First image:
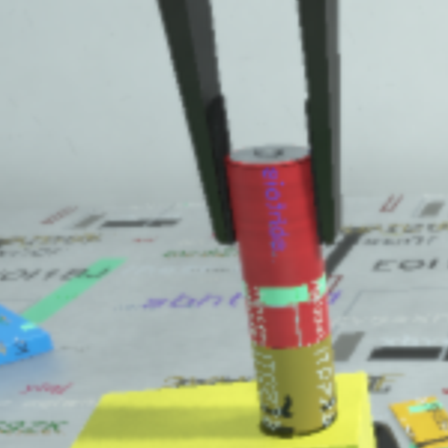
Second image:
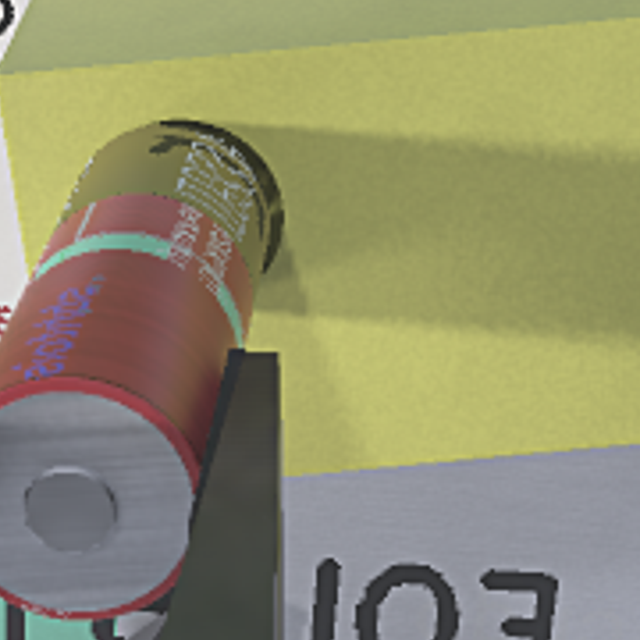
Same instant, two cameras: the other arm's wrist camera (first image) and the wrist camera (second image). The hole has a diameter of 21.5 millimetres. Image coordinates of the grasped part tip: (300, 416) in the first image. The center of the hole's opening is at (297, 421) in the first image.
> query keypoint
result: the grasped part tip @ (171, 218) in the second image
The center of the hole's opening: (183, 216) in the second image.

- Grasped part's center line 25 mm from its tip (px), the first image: (290, 330)
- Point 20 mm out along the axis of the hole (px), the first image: (285, 353)
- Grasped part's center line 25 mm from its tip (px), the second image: (142, 300)
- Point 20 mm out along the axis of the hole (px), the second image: (172, 284)
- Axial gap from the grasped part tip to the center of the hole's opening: 1.7 mm
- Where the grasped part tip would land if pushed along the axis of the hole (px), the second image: (172, 213)
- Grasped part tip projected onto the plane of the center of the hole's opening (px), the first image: (301, 421)
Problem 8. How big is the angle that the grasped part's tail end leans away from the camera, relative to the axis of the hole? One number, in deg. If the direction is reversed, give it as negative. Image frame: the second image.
0
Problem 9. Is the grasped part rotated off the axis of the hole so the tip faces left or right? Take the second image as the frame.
Right
